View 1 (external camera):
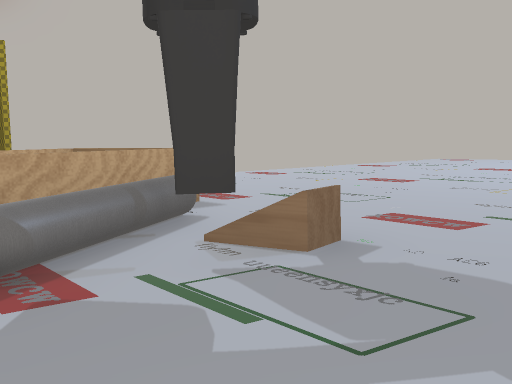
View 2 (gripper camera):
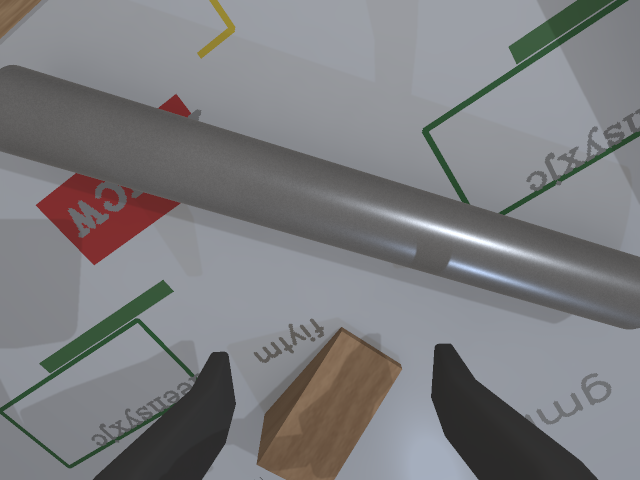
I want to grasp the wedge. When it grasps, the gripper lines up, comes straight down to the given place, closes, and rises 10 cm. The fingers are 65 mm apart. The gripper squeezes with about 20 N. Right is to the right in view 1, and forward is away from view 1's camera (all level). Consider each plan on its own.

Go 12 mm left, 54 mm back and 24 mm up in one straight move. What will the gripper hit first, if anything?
Nothing

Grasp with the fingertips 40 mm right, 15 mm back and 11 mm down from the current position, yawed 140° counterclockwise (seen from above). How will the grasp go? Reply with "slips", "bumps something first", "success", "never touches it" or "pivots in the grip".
success

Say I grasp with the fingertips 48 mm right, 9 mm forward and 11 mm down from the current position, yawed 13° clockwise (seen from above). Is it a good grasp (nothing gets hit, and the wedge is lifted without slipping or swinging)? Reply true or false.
false

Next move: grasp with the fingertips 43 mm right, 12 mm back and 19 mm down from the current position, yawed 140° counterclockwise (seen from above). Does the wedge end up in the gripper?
Yes

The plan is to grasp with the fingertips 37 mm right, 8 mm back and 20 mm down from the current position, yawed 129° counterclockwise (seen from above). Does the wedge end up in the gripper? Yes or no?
Yes

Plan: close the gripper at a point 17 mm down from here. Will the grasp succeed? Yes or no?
No

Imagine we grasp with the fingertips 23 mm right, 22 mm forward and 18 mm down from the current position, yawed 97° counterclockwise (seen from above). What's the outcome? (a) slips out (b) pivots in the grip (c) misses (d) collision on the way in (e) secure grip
a

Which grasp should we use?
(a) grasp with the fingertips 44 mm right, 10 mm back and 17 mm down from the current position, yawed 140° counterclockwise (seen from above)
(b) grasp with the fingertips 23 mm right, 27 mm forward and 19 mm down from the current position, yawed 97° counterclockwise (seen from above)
(a)

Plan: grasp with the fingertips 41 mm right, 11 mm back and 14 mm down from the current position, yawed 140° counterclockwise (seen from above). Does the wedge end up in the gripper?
Yes.

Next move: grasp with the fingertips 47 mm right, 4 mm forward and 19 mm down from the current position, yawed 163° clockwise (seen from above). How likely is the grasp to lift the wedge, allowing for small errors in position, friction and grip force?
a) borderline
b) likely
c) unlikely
c

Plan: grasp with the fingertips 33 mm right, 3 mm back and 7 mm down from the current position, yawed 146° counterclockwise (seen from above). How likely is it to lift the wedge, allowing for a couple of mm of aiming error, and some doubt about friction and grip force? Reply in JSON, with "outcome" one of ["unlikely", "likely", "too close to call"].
{"outcome": "too close to call"}
